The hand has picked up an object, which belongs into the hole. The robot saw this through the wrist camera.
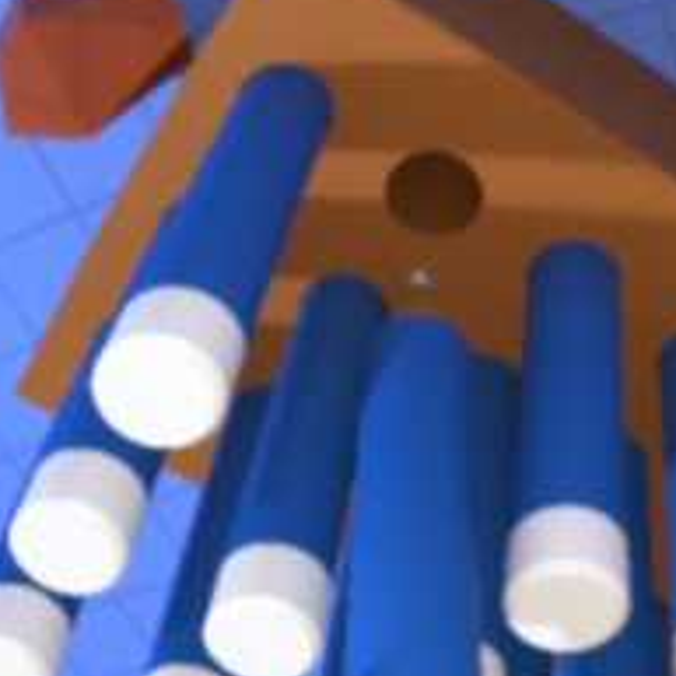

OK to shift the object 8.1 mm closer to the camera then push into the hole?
No. Tilt the object's back end 4.9° left, pivoting on its leading end. Then make that move, and guide it straight in.
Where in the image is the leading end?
(419, 275)
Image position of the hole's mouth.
(433, 194)
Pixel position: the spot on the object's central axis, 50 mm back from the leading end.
(414, 499)
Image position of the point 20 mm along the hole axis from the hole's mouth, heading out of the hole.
(419, 261)
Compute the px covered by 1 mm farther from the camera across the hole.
6.2
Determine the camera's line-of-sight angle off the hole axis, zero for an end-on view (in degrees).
26.9°
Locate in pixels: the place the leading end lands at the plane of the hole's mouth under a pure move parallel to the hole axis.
(425, 242)
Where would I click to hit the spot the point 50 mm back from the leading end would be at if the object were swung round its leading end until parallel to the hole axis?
(376, 498)
